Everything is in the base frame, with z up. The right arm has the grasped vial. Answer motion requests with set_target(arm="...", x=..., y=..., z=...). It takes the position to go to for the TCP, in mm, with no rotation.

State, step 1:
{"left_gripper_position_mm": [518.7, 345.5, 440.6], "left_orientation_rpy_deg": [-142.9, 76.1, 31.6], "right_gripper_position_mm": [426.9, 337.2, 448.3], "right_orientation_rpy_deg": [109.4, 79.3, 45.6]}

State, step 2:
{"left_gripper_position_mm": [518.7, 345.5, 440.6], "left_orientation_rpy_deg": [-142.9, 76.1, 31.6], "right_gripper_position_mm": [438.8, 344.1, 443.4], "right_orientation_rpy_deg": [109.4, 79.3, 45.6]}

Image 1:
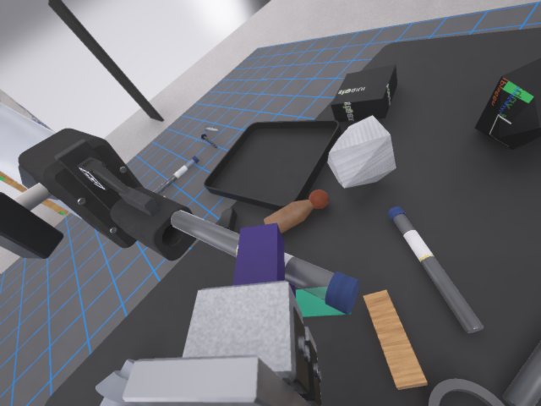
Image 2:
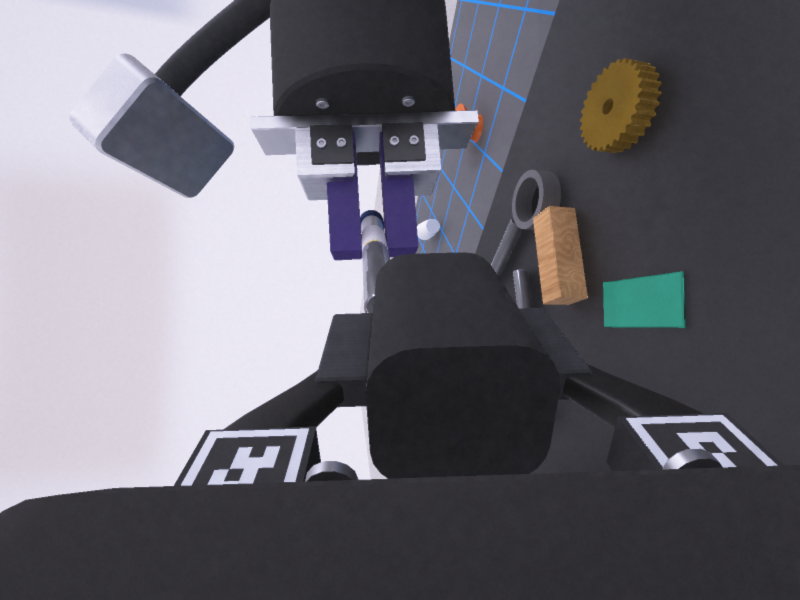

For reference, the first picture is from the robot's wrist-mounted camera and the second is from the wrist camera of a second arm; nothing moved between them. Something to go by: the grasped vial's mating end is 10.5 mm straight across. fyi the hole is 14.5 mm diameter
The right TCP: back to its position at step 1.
set_target(arm="right", x=426.9, y=337.2, z=448.3)
